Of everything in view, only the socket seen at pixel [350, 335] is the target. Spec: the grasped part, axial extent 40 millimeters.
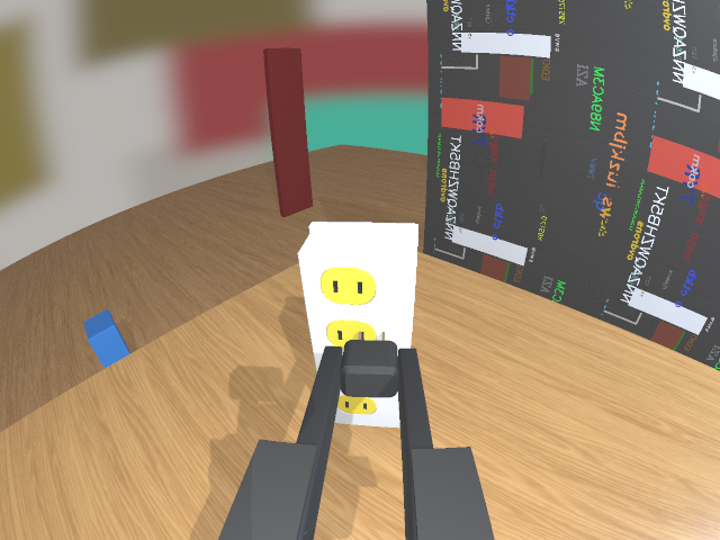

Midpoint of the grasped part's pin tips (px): (371, 335)
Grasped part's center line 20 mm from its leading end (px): (370, 358)
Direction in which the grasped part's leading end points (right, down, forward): [0.06, -0.42, 0.91]
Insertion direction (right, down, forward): [0.13, -0.52, 0.84]
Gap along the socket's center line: 3.1 mm
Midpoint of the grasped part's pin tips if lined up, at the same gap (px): (350, 339)
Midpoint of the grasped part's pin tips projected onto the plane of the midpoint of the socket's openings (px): (372, 332)
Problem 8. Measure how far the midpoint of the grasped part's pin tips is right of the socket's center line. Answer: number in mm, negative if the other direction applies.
11.4
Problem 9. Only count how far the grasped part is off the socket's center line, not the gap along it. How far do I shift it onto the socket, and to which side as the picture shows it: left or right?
11.4 mm to the left
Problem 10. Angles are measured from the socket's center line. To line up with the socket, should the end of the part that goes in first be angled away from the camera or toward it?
toward
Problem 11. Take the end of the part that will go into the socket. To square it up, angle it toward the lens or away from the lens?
Toward the lens
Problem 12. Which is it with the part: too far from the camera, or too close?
Too close to the camera, 5.8 mm.
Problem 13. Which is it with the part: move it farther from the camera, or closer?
Move it farther from the camera, 5.8 mm.
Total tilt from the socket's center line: 8°
